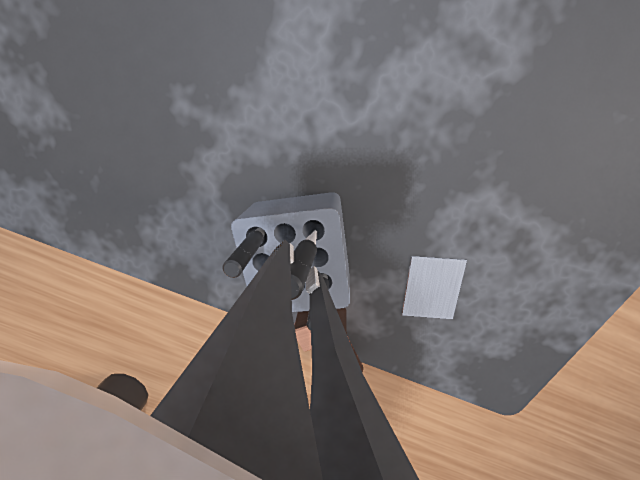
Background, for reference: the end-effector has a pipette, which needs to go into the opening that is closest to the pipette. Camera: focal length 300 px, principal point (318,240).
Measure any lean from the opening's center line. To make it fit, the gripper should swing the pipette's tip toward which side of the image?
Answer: Left
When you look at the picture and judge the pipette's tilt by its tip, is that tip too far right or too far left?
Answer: The tip is too far right.
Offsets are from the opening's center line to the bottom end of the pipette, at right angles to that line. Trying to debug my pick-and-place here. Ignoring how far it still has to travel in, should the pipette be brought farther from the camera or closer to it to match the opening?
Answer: Farther
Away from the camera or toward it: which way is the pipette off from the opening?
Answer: toward
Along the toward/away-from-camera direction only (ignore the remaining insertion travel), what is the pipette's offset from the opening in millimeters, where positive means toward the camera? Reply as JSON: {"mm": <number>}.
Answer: {"mm": 2.1}
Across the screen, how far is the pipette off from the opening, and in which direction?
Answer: 1.3 mm to the right
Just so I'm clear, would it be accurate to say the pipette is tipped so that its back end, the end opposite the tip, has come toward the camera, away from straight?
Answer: Yes
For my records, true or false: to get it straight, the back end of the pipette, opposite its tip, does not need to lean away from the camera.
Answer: False
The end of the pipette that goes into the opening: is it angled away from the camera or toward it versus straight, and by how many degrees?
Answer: Away from the camera, 5°
